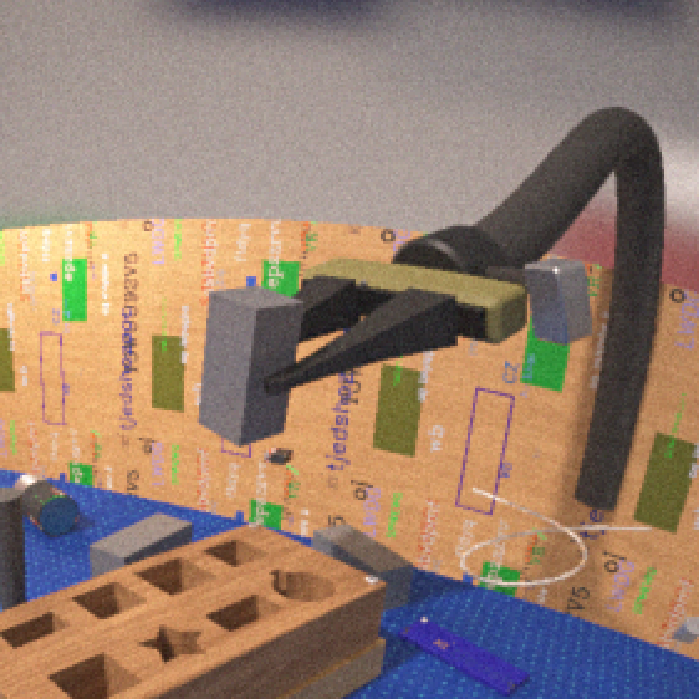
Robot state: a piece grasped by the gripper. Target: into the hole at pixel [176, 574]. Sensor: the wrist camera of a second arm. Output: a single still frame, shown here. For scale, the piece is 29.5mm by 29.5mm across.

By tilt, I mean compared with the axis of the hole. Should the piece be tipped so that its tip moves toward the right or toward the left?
Its tip should move toward the right.

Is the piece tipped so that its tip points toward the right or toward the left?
Its tip points toward the left.

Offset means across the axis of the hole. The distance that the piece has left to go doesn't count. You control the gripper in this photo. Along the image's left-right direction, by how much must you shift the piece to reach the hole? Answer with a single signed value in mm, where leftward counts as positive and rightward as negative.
+29.3 mm

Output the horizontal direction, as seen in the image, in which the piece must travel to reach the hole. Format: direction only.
left

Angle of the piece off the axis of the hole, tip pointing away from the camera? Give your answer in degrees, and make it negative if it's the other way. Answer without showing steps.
12

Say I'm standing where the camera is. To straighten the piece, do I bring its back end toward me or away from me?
Away

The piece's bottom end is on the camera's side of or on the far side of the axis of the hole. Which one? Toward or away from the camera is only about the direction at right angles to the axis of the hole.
far side
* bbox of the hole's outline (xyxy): [132, 555, 220, 595]
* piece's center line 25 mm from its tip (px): (246, 381)
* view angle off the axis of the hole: 63°
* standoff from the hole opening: 67.1 mm
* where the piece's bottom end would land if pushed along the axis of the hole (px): (235, 551)
